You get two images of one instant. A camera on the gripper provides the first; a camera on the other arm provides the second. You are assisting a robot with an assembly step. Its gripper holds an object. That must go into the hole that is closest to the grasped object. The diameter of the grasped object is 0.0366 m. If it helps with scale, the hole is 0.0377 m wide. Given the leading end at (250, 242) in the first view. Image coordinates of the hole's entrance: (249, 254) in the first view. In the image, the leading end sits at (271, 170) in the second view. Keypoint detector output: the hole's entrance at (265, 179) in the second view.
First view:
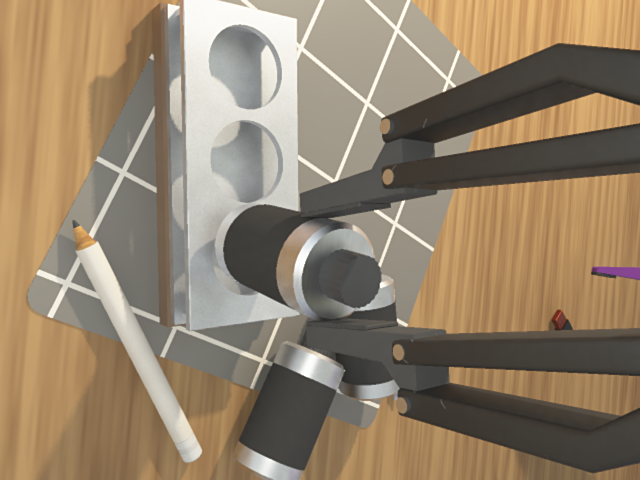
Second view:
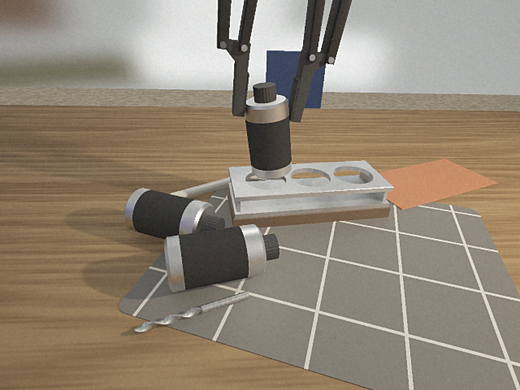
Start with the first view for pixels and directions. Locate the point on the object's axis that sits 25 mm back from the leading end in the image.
(280, 253)

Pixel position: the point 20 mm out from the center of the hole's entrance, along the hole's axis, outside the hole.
(272, 257)

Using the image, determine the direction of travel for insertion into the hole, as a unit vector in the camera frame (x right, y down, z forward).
[-0.60, -0.03, 0.80]

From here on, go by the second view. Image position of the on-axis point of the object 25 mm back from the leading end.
(269, 145)

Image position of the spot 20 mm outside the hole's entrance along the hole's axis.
(266, 159)

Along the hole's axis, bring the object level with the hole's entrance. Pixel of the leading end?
(271, 177)

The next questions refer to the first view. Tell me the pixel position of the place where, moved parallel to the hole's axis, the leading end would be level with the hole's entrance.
(243, 241)

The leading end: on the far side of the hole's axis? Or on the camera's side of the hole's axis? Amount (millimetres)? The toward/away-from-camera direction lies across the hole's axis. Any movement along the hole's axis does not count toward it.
4.0 mm to the camera's side

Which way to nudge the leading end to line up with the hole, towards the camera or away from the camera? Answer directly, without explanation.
away

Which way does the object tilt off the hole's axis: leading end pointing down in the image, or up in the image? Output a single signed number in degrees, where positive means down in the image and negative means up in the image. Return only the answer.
-8

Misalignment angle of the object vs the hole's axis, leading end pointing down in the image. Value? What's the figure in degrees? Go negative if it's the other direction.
-8

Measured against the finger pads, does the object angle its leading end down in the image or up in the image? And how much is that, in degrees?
14 degrees up

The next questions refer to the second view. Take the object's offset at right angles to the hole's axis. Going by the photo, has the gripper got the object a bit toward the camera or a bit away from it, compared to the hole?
A bit away from the camera, 4.5 mm.

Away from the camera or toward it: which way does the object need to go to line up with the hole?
toward
